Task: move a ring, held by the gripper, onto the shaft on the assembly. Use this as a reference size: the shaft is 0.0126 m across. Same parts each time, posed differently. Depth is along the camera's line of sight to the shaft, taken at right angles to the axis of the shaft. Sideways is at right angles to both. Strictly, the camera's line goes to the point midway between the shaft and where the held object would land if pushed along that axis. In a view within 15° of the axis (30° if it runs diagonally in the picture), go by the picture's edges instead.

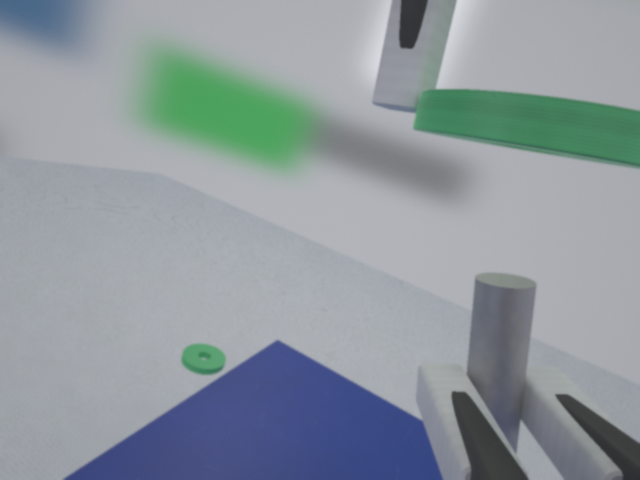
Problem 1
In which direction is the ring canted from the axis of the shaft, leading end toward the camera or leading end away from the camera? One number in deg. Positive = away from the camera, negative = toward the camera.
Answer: +2
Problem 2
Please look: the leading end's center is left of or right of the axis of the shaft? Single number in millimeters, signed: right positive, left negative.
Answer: +0.9
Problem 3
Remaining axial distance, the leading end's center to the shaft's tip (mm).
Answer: 28.8 mm

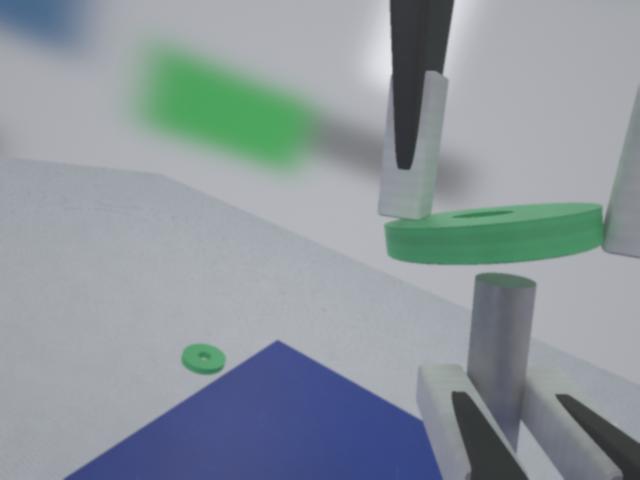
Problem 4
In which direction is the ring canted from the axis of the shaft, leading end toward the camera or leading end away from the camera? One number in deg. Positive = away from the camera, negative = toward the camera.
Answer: -1
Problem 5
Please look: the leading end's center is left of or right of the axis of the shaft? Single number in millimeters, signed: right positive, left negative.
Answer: -5.0
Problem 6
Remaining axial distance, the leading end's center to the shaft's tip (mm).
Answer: 7.4 mm

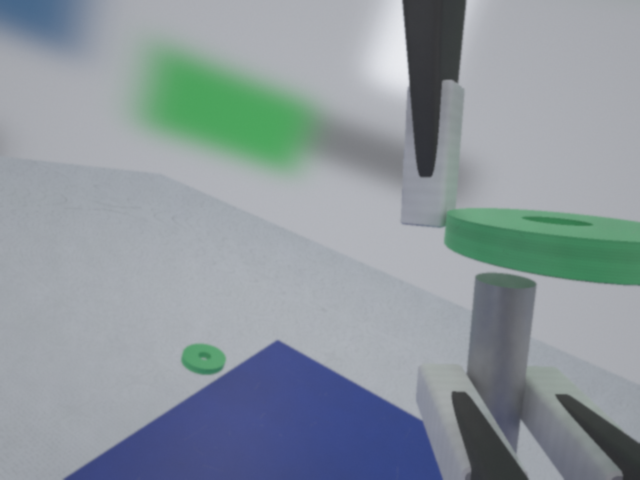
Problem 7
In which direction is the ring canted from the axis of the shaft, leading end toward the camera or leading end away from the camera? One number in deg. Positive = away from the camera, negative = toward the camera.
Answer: 0
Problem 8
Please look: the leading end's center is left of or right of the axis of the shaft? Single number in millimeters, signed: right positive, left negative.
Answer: +8.2
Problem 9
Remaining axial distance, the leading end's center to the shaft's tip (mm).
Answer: 6.8 mm

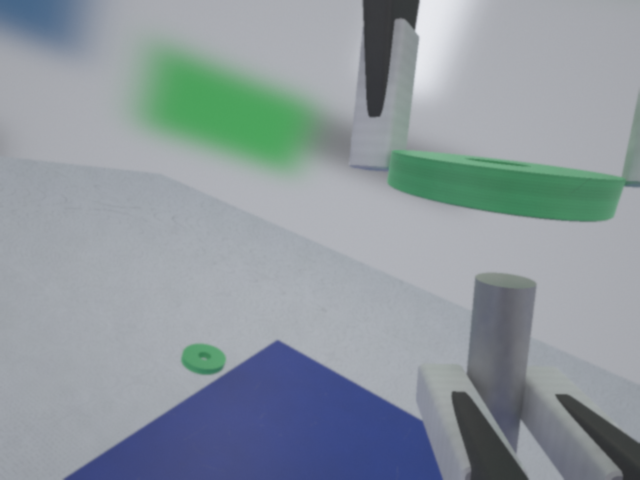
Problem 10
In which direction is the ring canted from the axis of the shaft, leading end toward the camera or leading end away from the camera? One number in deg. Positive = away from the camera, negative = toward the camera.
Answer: +4
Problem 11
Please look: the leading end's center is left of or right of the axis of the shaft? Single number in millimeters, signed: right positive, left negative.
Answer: -4.8
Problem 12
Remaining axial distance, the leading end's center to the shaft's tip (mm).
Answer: 19.0 mm

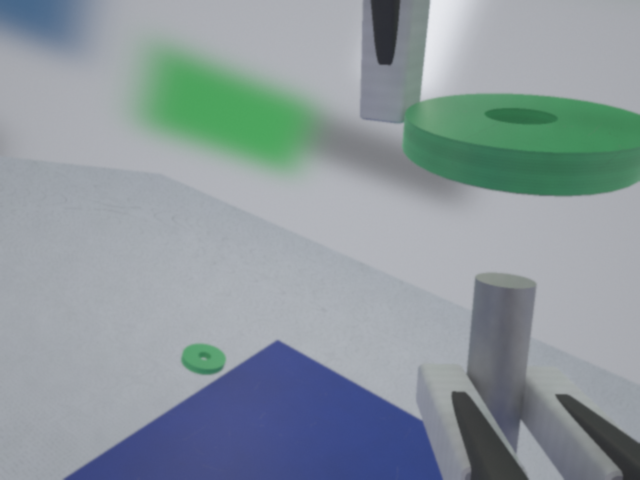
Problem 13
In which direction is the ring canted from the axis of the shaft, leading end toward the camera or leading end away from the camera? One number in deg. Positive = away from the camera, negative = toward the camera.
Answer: +20
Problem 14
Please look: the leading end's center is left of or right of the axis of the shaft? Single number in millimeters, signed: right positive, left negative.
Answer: -1.3
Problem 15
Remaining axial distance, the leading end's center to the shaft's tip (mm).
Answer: 28.4 mm

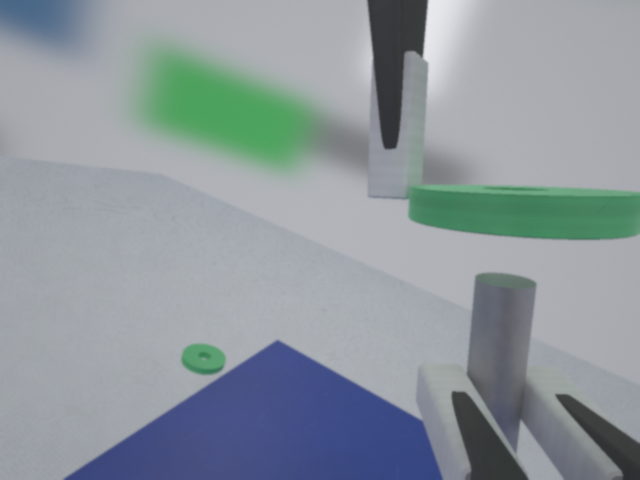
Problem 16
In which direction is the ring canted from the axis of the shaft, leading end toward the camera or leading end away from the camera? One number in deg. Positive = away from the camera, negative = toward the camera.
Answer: 0
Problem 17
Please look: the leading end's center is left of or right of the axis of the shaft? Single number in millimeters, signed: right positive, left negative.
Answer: 0.0
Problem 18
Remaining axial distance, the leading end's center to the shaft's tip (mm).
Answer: 13.3 mm

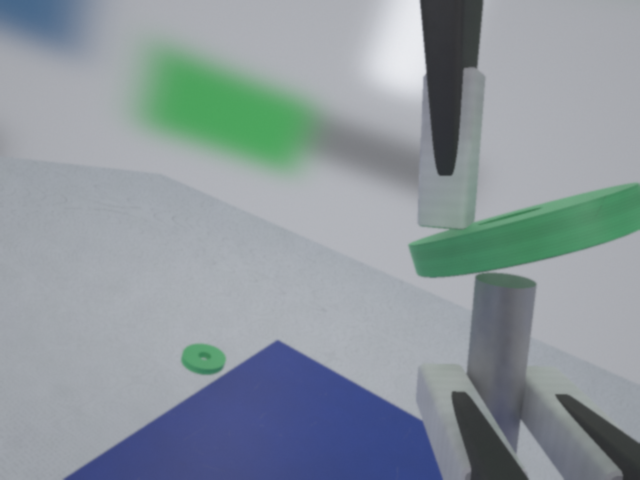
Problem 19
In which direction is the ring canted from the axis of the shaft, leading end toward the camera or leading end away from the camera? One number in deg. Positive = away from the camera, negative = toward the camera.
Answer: -3
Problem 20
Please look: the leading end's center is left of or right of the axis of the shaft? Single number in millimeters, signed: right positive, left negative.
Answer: +2.1
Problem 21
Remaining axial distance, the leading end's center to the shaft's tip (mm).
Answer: 7.9 mm

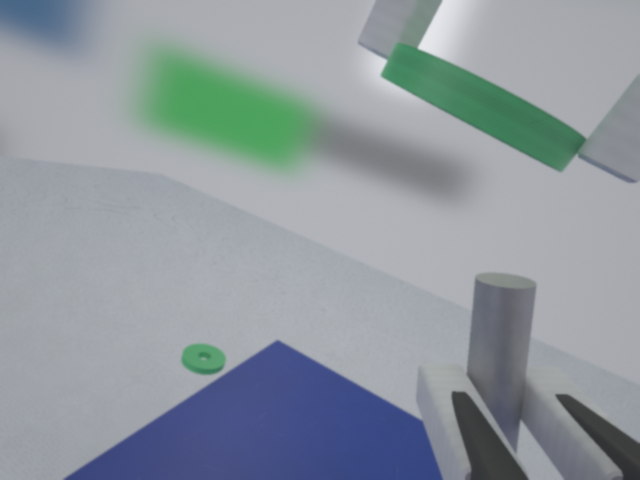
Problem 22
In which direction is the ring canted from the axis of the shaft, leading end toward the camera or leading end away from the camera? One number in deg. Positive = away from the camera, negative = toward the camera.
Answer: +5
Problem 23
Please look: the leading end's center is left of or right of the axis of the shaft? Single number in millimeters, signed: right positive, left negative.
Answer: -10.9
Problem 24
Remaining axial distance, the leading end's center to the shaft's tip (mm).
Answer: 35.0 mm
